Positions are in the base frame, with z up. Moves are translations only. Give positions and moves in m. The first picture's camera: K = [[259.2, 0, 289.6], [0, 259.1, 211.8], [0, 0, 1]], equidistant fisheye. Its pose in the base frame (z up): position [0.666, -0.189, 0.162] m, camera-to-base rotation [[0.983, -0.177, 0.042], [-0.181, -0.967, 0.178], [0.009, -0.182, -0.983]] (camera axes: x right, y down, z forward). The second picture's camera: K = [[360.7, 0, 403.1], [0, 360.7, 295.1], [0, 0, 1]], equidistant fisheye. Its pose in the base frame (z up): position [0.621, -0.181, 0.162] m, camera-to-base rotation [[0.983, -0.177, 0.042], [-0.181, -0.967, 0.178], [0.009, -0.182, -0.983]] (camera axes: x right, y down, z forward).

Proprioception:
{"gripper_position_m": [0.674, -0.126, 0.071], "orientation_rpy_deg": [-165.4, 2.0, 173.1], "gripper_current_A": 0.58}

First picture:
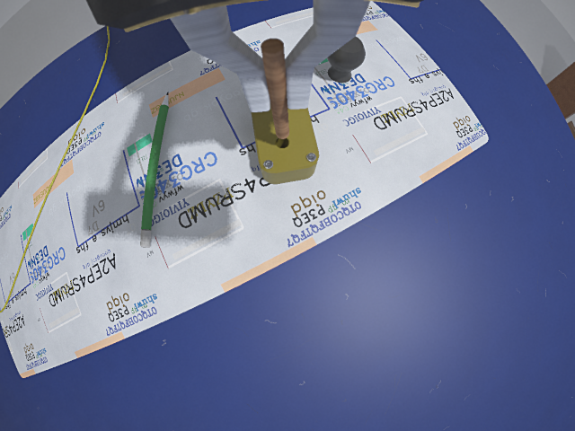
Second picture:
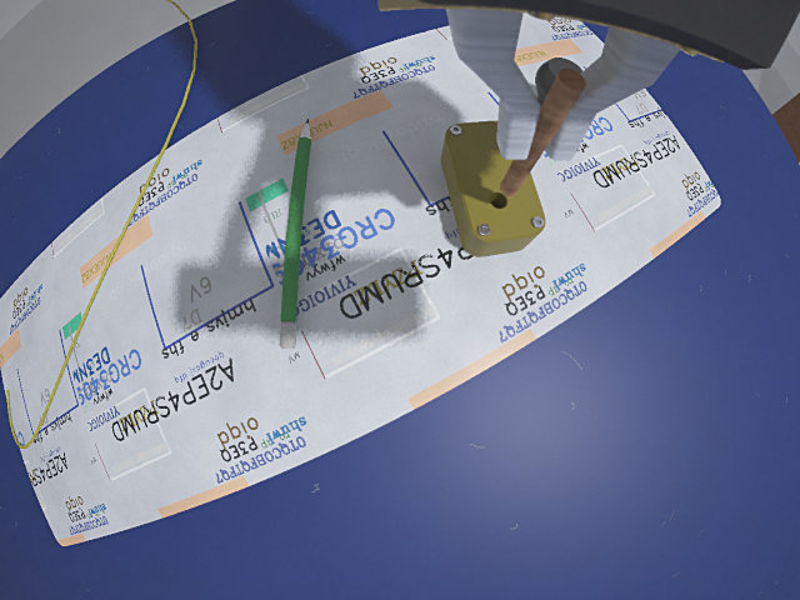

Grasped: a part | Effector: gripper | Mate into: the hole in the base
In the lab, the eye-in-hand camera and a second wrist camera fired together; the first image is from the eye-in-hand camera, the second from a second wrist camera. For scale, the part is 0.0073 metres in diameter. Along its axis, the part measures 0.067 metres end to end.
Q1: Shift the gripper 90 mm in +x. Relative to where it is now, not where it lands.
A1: [0.090, 0.000, 0.000]

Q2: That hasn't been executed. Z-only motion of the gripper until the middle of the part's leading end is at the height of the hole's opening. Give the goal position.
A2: [0.674, -0.126, 0.057]
